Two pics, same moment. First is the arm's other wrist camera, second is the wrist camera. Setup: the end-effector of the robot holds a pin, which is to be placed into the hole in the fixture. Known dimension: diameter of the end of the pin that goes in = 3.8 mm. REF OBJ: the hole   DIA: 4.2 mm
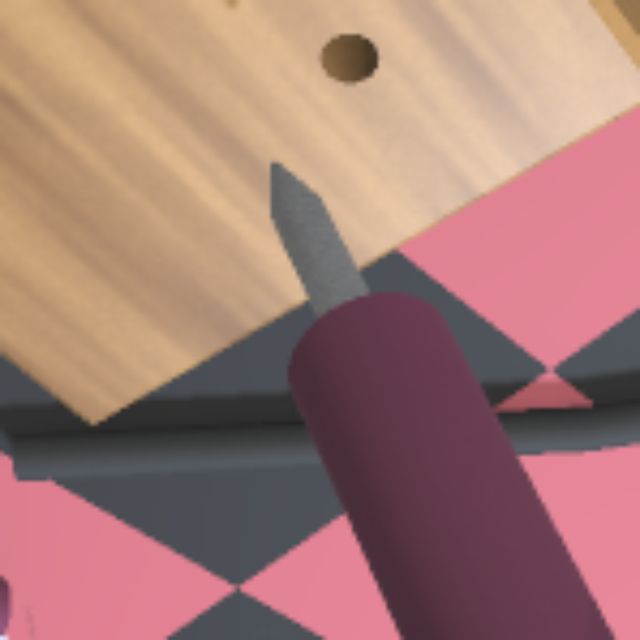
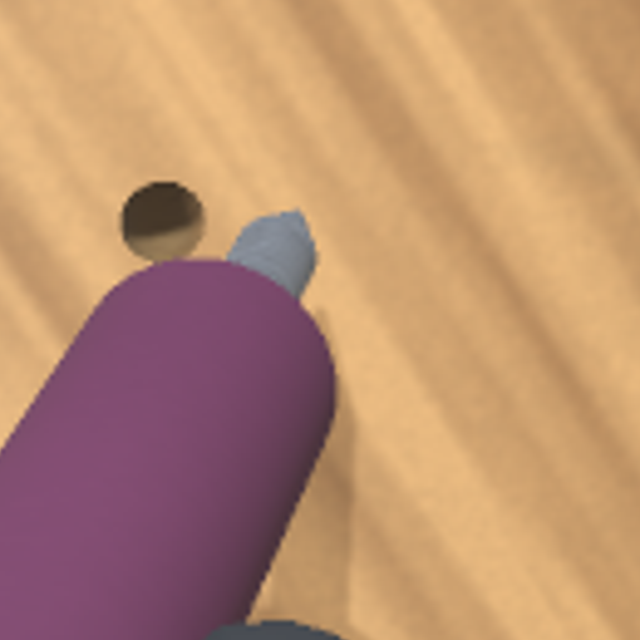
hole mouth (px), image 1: [349, 58]
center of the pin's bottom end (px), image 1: [274, 164]
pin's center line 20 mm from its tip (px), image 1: [362, 344]
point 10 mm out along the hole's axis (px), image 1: [356, 145]
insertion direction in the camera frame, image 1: [-0.13, -0.77, 0.62]
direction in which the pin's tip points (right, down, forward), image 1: [-0.39, -0.72, 0.58]
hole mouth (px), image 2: [162, 222]
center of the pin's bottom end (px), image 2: [297, 215]
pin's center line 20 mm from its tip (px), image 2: [212, 370]
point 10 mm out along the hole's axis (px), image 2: [173, 290]
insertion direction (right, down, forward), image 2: [-0.03, -0.42, 0.91]
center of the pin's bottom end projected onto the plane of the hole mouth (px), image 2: [283, 164]
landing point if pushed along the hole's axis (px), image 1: [272, 96]

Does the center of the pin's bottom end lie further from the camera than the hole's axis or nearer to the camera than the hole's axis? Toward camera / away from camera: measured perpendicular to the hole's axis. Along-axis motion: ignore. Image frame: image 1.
further

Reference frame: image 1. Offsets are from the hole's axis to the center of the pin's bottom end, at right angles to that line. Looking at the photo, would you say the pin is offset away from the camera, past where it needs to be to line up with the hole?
Yes

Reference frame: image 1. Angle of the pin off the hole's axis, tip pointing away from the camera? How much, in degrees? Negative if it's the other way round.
1

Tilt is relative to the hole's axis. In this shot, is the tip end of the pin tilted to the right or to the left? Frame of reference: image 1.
It's tilted to the left.

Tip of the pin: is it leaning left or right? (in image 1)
Left.
